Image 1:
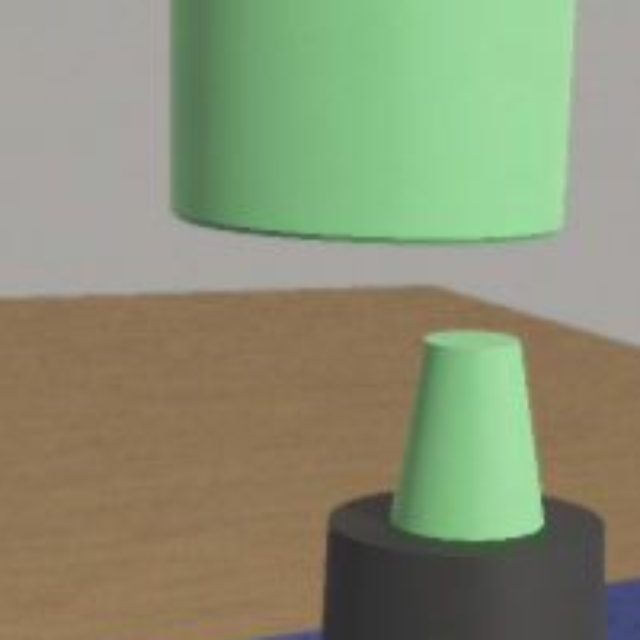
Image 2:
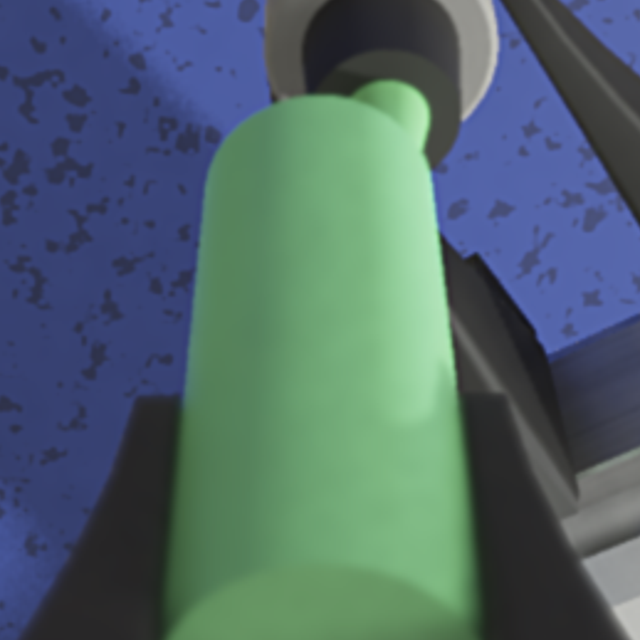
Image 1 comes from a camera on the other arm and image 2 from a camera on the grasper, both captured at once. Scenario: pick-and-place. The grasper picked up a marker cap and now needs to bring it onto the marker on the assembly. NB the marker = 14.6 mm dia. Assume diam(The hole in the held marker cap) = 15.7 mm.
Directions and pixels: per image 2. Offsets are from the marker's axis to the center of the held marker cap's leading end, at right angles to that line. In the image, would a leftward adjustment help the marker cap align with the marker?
No
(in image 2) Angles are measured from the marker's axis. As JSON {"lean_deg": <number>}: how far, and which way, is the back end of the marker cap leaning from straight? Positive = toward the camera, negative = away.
{"lean_deg": 2}
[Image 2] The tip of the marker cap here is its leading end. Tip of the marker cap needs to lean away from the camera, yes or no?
No
